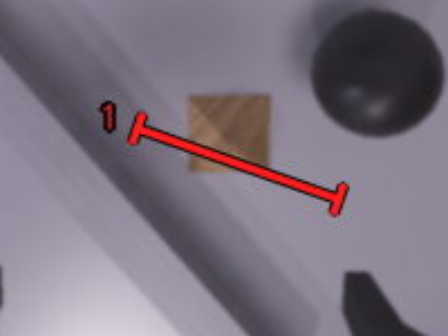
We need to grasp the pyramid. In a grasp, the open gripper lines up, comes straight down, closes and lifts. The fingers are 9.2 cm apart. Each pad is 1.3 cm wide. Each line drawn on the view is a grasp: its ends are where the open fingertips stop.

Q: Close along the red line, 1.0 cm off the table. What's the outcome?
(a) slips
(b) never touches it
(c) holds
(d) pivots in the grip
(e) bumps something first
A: a
